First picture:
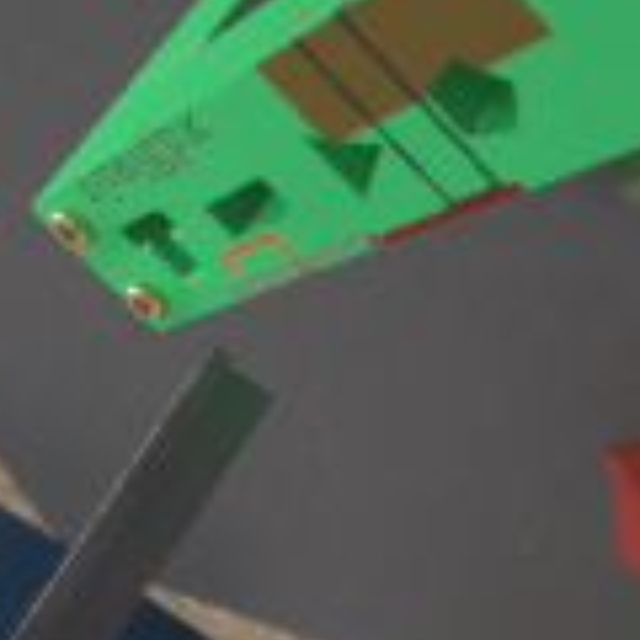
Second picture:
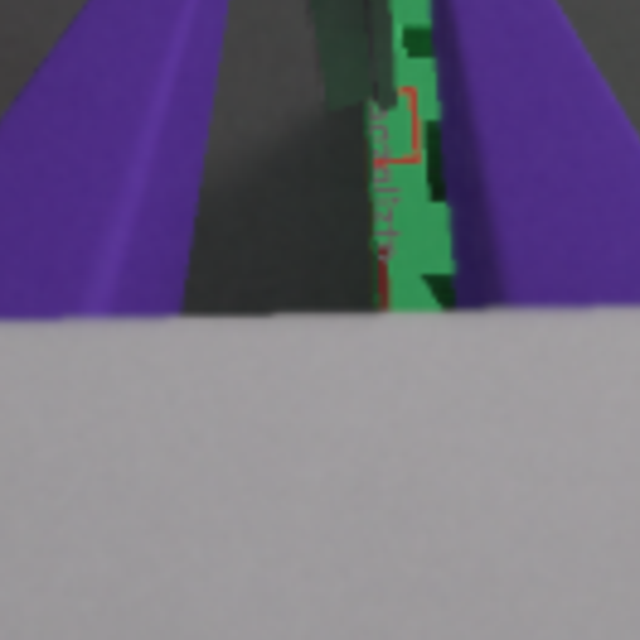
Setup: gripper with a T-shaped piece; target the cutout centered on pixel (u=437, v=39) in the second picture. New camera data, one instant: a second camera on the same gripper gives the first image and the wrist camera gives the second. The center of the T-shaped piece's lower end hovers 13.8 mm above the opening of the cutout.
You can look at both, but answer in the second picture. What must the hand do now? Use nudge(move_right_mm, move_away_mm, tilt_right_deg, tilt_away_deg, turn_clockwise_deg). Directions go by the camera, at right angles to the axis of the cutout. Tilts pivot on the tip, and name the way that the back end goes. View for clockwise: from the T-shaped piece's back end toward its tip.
nudge(11.8, 15.1, 3, -3, 17)
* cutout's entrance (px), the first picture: (166, 249)
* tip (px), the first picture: (238, 379)
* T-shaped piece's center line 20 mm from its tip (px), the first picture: (149, 511)
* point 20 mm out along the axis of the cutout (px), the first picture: (81, 361)
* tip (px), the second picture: (355, 90)
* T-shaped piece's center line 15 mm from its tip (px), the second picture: (349, 40)
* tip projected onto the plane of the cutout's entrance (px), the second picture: (355, 125)
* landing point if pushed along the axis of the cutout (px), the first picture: (296, 297)
